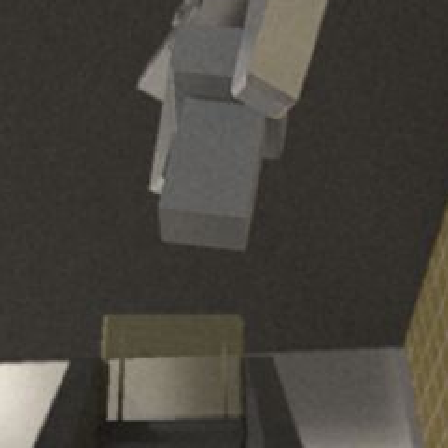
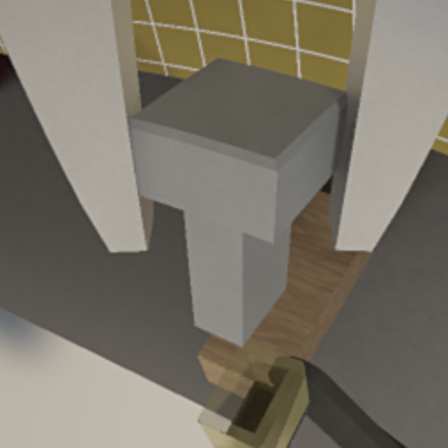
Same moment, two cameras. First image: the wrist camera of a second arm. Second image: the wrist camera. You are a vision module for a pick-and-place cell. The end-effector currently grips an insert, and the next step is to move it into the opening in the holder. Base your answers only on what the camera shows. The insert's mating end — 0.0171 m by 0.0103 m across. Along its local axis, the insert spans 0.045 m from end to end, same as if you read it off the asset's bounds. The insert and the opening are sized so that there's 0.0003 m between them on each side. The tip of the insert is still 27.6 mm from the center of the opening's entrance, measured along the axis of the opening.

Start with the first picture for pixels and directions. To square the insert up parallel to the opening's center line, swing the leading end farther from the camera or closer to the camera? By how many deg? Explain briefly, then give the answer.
Leading end at (202, 229)
30 mm back along its center line: (226, 119)
If it were straight, that would be at (200, 126)
The difference has a component of 9.6 px closer to the camera
At about 3.73 px/mm, that's 9.6 / 3.73 = 2.6 mm
Its tail end leans asin(2.6 / 30) = 5° that way, so its leading end points farther from the camera
Answer: Closer, 5°

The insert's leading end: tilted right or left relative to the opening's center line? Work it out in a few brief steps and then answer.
Leading end at (202, 229)
30 mm back along its center line: (226, 119)
If it were straight, that would be at (200, 126)
The difference has a component of 25.3 px right
At about 4.66 px/mm, that's 25.3 / 4.66 = 5.4 mm
Its tail end leans asin(5.4 / 30) = 10° that way, so its leading end points left
Answer: Left

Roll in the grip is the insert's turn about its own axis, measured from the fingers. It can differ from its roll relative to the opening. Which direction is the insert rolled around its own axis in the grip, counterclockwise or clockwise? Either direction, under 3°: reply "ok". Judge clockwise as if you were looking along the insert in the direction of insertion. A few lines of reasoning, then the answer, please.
Across its leading end, its midline runs from (159, 224) to (245, 234)
Square in the fingers, that would run from (164, 210) to (239, 247)
So it's rolled about 30° clockwise
Answer: Clockwise
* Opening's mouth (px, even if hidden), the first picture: (173, 343)
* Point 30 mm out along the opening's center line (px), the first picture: (174, 219)
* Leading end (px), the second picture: (241, 306)
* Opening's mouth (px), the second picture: (251, 391)
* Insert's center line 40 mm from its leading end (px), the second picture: (242, 128)
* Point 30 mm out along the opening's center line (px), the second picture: (226, 322)
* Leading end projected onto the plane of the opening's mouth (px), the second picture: (260, 372)
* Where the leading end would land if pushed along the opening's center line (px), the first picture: (204, 344)
